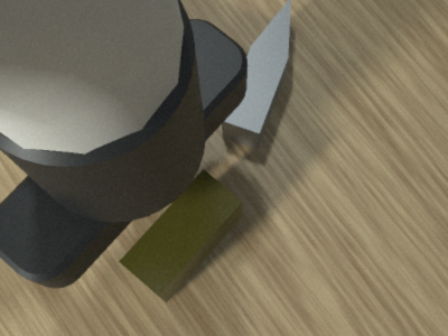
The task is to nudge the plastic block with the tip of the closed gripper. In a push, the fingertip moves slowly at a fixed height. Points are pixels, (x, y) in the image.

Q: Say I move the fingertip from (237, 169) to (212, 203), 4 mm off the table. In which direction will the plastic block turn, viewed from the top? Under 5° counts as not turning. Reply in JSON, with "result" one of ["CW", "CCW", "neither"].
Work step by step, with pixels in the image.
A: In the image, it goes mostly down.
The center of mass is at (184, 238). Projected to the push's height, it's at (186, 242).
The push's line passes through the center of mass.
Pushing down, through the center of mass, slides it with almost no turn.
Answer: {"result": "neither"}
